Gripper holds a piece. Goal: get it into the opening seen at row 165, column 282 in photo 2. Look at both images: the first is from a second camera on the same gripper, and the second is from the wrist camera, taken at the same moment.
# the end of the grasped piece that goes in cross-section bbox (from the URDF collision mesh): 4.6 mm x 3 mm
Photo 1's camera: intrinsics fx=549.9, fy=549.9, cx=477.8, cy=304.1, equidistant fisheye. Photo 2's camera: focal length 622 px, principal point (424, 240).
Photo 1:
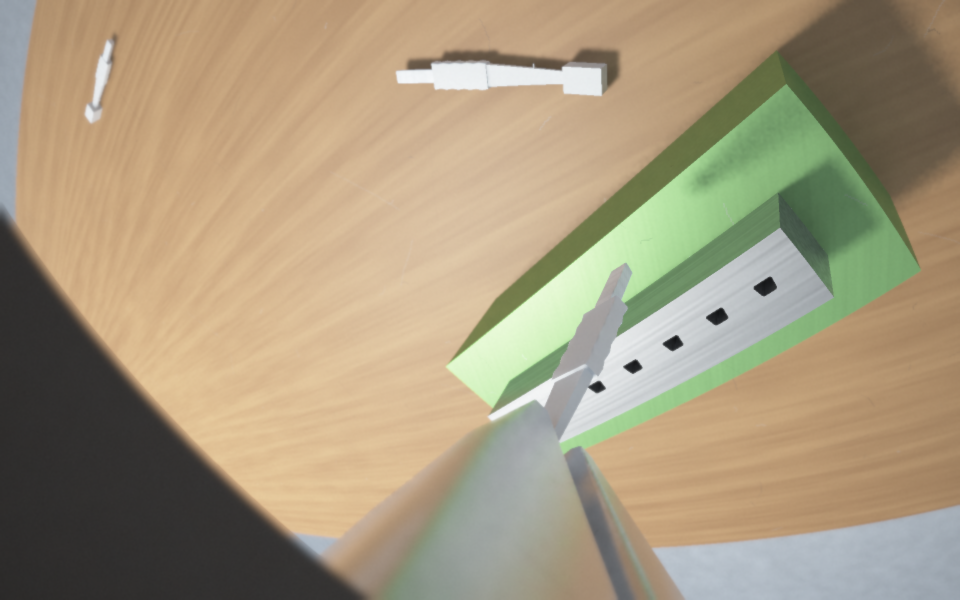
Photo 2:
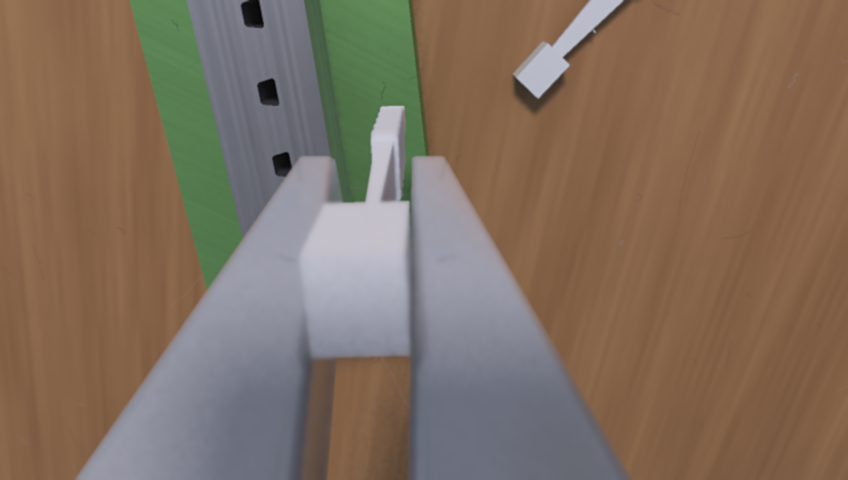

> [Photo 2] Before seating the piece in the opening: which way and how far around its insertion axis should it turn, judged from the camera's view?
counterclockwise 4.6°
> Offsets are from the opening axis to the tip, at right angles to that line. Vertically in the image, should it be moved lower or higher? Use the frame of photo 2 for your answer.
Lower
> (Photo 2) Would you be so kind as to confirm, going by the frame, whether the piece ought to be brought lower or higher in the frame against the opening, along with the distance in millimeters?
Lower, 9.6 mm
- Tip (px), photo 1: (622, 271)
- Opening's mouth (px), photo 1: (717, 317)
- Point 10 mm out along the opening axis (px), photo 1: (712, 345)
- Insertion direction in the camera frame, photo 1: [0.43, -0.57, 0.70]
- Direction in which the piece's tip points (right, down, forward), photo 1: [0.43, -0.57, 0.70]
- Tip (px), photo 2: (396, 118)
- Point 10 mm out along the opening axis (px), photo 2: (270, 180)
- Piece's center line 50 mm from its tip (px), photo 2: (377, 209)
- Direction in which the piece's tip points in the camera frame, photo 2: [0.00, -0.37, 0.93]
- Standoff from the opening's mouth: 4.0 mm
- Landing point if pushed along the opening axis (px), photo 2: (397, 114)
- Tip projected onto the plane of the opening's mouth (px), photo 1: (626, 261)
